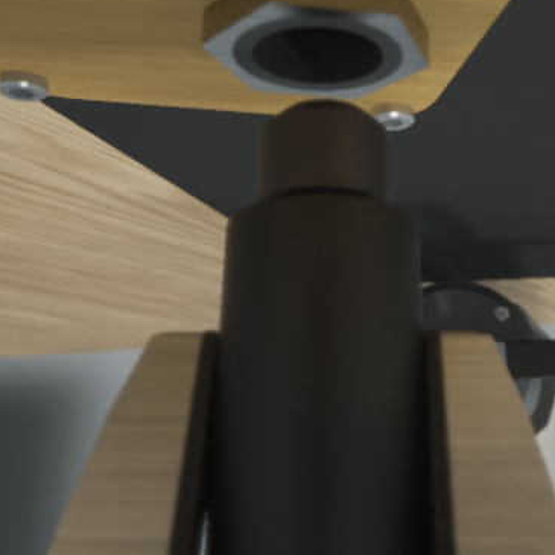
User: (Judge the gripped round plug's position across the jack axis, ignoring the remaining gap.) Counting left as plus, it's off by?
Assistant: -1 mm

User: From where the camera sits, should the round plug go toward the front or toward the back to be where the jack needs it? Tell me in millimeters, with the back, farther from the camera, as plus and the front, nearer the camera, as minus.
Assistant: -2 mm

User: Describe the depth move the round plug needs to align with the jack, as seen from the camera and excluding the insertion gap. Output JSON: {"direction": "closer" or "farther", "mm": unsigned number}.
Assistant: {"direction": "closer", "mm": 2}

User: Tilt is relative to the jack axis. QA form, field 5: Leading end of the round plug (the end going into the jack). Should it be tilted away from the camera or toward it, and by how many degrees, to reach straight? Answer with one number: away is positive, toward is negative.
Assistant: -6.3°

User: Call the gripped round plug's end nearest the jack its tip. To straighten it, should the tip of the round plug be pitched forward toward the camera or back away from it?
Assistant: The tip should be pitched forward toward the camera.

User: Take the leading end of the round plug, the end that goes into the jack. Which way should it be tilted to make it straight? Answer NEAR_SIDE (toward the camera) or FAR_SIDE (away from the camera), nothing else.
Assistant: NEAR_SIDE
